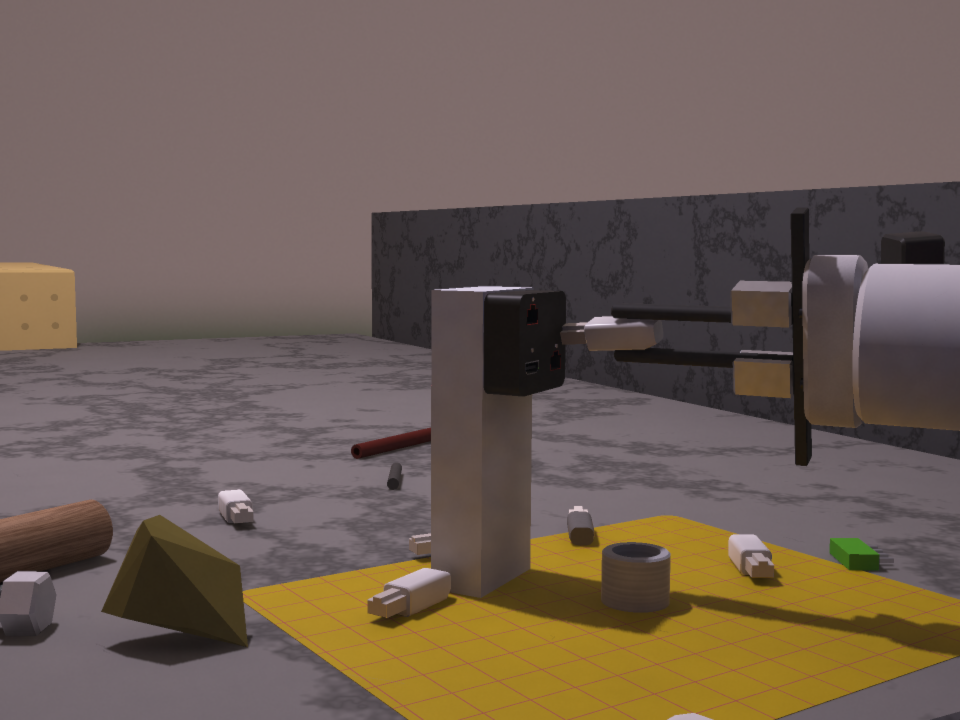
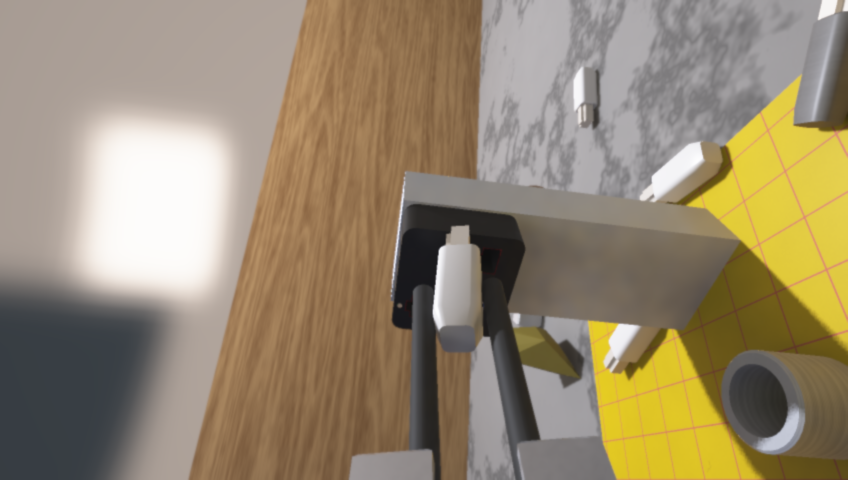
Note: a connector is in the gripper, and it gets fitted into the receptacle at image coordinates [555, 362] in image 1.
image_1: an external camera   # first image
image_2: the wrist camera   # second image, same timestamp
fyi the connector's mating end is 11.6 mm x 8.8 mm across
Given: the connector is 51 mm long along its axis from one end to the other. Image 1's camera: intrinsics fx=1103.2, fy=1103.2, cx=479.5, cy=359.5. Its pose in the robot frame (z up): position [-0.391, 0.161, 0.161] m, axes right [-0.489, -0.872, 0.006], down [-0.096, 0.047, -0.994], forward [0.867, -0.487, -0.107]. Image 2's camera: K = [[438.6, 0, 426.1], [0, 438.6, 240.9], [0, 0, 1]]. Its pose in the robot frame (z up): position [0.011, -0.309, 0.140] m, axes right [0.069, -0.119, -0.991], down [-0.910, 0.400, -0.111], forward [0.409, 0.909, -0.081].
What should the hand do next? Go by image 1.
Swing the connector's back end 4 degrees toward the bottom of the picture and 4 degrees further from the camera, pivoting on its leading end. Turn it 15 degrees clockwise, as seen from its back end. Shift the connector 14 mm toward the bottom of the picture and 9 mm nearer to the camera. Then guide it straight in.
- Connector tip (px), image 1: (565, 334)
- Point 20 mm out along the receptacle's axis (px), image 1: (592, 364)
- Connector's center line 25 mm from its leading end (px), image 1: (609, 333)
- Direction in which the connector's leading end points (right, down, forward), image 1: [-0.85, 0.02, 0.52]
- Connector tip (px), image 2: (461, 238)
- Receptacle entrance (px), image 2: (489, 261)
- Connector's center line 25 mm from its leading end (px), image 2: (459, 280)
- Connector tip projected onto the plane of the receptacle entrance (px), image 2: (461, 237)
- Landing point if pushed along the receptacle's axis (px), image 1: (564, 334)

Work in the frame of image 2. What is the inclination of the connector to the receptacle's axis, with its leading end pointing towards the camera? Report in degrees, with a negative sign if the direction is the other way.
1

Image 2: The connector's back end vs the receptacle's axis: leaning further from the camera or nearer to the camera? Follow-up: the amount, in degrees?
Further, 1 degree
